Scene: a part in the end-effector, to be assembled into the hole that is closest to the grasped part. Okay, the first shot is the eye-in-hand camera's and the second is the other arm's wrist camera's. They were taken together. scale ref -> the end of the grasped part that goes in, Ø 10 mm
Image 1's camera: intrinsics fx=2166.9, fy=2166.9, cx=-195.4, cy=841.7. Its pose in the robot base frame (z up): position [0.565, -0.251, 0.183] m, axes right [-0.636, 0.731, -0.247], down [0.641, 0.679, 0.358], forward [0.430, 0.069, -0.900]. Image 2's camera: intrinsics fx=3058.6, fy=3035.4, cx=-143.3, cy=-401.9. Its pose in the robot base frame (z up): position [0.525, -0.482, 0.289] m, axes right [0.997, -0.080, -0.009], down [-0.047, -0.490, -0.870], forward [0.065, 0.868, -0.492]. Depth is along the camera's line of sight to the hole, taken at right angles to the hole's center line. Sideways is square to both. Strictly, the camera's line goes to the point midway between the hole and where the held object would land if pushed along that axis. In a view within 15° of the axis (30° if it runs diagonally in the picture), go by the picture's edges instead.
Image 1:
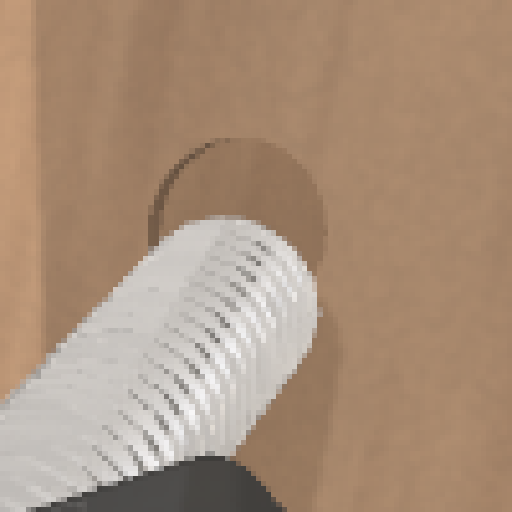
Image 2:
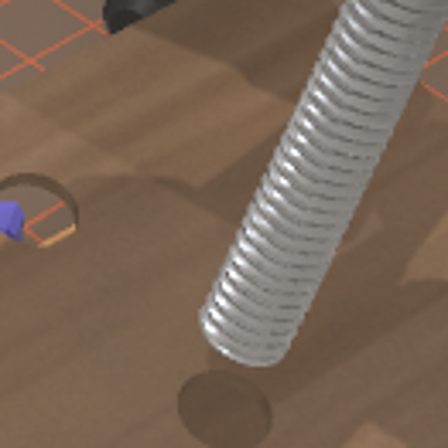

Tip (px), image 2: (242, 335)
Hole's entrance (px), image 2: (224, 410)
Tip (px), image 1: (228, 305)
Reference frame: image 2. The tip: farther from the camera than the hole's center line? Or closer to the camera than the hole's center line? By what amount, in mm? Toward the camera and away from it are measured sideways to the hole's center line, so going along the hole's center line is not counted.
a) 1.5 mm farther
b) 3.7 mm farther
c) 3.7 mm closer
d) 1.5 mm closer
b
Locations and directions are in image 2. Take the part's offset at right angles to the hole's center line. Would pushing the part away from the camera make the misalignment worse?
Yes
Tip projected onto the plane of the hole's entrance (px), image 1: (271, 291)
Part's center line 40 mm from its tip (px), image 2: (380, 42)
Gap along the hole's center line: 8.1 mm
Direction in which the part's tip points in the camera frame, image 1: [0.43, -0.52, 0.74]
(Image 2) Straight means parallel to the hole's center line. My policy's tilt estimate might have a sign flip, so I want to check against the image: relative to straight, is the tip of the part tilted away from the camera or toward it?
The tip is tilted toward the camera.
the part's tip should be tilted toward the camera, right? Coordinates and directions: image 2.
no
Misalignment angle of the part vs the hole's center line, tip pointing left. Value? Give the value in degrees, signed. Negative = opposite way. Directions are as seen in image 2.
4.7
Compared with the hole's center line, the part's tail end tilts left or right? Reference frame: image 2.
Right
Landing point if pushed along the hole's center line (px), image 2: (226, 381)
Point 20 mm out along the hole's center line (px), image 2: (265, 294)
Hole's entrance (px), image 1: (235, 233)
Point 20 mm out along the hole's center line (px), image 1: (114, 261)
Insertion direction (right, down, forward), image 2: [-0.13, 0.76, 0.63]
